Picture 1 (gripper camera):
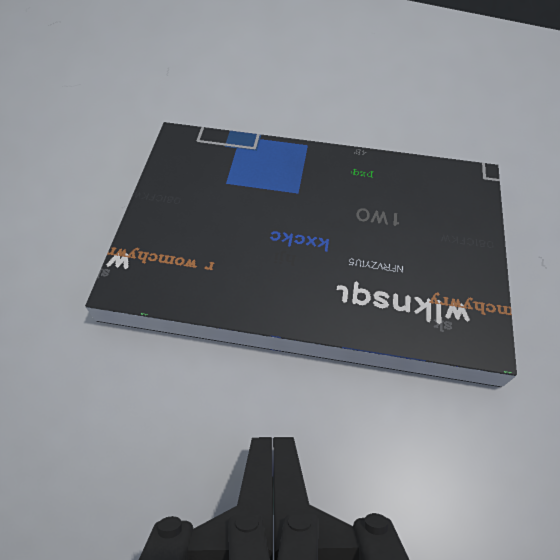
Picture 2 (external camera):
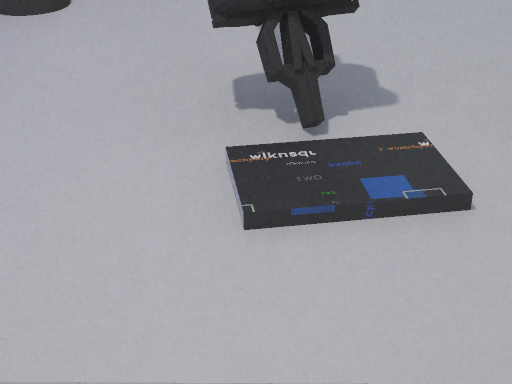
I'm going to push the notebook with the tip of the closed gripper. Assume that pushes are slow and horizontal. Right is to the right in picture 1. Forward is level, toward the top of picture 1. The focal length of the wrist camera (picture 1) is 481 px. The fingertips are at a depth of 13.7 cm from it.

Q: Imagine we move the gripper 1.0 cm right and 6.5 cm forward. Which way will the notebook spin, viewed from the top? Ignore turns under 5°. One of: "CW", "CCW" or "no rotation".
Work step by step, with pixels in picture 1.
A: The push goes from (273, 464) to (304, 272).
In picture 1, it goes mostly up.
The center of mass is at (311, 237).
The push's line passes through the center of mass.
Pushing up, through the center of mass, slides it with almost no turn.
Answer: no rotation
